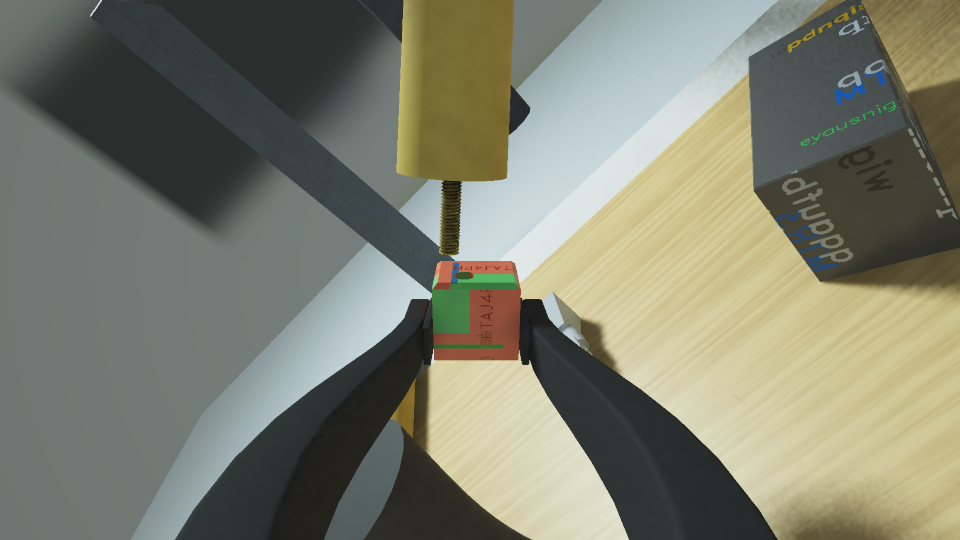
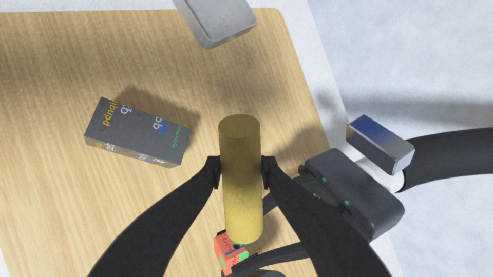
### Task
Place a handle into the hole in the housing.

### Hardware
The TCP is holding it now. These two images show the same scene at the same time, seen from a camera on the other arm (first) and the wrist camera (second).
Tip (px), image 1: (448, 253)
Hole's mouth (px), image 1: (464, 275)
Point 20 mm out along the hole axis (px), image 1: (463, 212)
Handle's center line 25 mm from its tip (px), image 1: (452, 166)
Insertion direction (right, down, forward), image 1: [0.00, 0.94, 0.35]
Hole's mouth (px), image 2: (236, 245)
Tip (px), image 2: (245, 241)
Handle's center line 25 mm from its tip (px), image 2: (244, 224)
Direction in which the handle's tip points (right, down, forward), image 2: [0.03, 0.79, 0.61]
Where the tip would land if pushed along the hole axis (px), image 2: (244, 246)
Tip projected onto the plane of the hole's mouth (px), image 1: (449, 282)
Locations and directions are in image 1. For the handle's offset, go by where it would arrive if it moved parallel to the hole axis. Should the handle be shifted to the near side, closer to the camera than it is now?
No
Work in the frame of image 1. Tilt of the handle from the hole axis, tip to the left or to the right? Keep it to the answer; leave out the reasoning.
Left
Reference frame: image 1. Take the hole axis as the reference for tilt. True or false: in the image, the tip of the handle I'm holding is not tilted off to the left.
False
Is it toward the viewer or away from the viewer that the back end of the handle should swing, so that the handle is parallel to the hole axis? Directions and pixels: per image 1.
Toward
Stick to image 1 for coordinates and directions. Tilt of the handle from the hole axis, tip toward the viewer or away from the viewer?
Toward
